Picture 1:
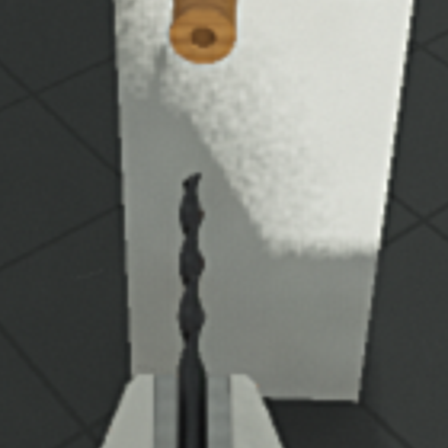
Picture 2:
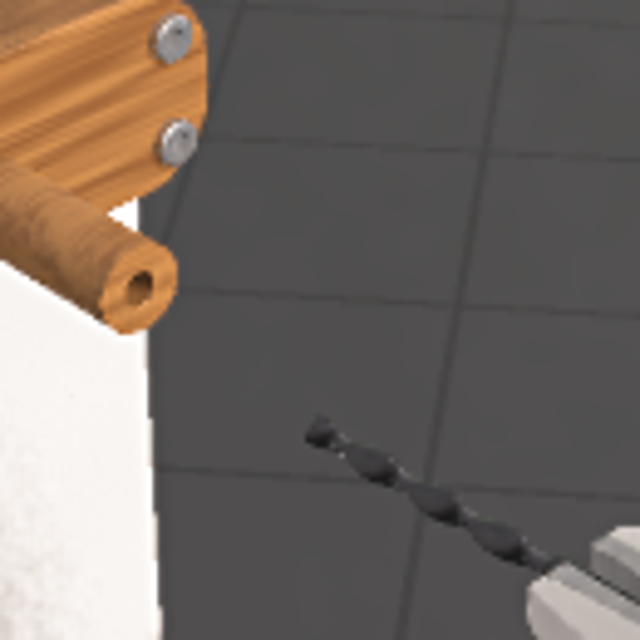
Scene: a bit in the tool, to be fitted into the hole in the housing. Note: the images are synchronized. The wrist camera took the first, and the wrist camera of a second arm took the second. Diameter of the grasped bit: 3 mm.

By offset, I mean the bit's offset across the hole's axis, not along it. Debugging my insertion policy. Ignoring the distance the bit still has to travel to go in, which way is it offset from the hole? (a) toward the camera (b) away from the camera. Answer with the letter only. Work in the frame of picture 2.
b
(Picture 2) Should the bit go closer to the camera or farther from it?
Closer
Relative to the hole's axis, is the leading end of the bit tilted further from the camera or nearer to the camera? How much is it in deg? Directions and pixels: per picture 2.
Nearer, 3.2°
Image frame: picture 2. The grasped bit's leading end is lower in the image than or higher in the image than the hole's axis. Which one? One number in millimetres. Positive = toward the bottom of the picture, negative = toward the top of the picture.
2.4
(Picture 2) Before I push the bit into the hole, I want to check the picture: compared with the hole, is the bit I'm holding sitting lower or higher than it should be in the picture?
lower
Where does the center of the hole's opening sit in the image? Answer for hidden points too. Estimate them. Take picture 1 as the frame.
(202, 37)
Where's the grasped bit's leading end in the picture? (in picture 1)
(192, 179)
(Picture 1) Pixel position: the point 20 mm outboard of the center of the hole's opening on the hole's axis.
(196, 137)
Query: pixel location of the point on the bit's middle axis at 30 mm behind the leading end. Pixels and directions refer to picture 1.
(192, 387)
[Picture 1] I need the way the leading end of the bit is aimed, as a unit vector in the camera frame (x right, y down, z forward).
[0.00, -0.66, 0.75]
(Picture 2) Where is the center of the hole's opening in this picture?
(139, 289)
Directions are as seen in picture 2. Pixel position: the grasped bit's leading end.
(314, 427)
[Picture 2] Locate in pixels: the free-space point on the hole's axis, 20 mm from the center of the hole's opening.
(284, 377)
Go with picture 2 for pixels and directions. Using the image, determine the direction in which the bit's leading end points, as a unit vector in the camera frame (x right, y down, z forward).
[-0.71, -0.43, 0.56]
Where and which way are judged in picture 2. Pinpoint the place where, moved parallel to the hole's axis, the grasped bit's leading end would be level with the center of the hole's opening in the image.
(138, 319)
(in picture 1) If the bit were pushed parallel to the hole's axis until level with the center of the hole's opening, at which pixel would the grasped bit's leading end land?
(200, 56)
